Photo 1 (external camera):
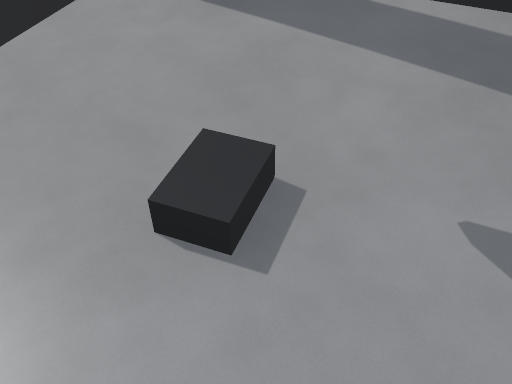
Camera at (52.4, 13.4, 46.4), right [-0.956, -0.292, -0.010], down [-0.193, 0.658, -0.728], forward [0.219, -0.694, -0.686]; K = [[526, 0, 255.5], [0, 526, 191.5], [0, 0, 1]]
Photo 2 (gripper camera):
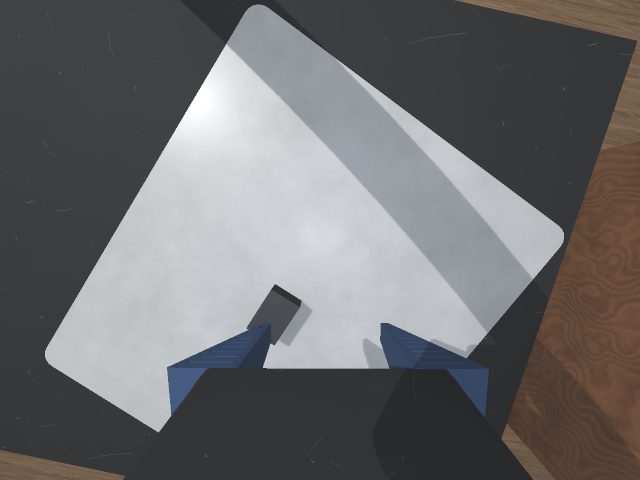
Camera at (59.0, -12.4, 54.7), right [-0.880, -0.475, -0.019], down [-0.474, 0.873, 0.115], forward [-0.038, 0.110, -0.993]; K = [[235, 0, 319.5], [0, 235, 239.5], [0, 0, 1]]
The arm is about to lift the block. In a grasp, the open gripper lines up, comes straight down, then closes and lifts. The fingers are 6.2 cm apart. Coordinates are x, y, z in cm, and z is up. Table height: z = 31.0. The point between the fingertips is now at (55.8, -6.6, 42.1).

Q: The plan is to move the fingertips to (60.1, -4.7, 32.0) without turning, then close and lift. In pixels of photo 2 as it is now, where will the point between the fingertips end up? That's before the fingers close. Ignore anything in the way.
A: (277, 276)

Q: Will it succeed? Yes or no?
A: No

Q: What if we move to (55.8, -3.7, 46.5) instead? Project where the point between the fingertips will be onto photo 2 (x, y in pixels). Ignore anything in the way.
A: (290, 448)

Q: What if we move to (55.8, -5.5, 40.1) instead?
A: (317, 330)

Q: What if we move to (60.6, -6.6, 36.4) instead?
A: (272, 268)

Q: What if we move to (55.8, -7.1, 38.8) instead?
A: (328, 302)
